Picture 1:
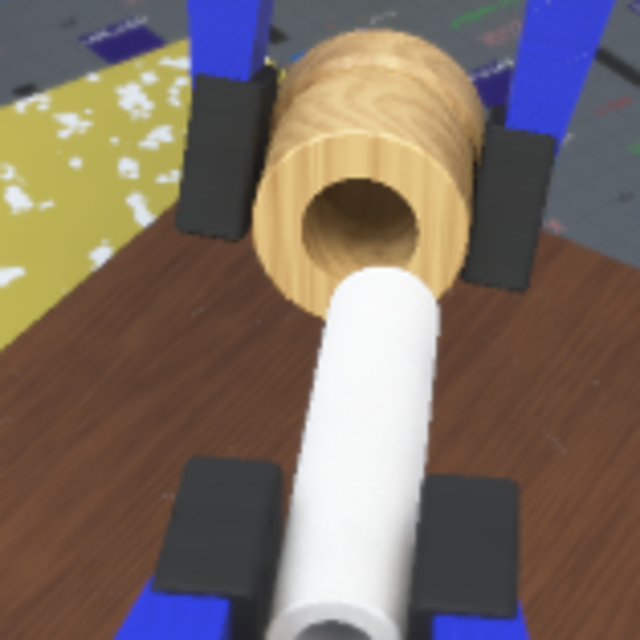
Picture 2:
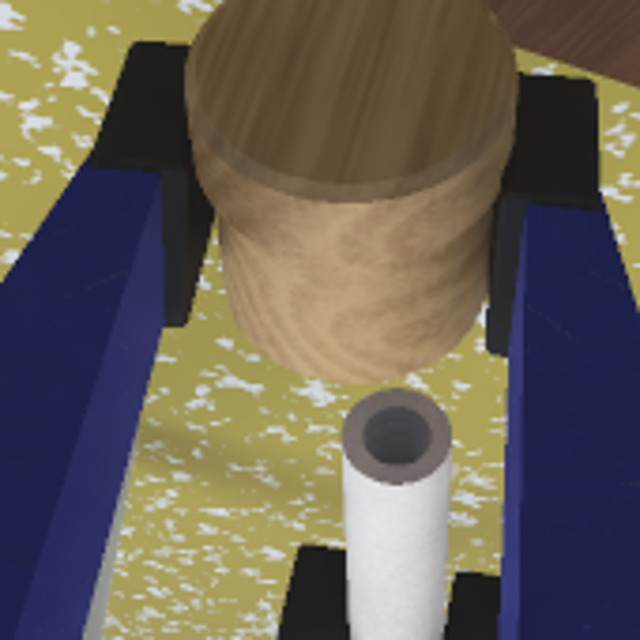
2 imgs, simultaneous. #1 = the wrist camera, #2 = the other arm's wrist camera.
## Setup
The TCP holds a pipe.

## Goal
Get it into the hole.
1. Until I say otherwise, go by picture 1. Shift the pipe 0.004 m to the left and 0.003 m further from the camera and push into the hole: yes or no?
Yes. It's already straight, so go ahead.
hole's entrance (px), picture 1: (359, 232)
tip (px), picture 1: (383, 316)
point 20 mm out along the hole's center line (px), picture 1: (346, 306)
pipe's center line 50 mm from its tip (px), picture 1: (347, 568)
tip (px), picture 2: (396, 435)
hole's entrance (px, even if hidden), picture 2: (356, 273)
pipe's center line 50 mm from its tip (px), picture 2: (396, 630)
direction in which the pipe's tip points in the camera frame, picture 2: [0.01, -0.66, -0.75]
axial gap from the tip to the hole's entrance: 0.027 m
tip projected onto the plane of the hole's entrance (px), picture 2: (396, 300)
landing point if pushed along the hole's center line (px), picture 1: (398, 216)

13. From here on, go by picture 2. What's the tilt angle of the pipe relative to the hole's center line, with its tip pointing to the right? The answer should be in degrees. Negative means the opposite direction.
0

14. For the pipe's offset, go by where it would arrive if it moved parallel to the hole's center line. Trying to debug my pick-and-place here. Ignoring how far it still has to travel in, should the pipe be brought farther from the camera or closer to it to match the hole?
Farther

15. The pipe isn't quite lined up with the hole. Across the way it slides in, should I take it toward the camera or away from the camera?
away
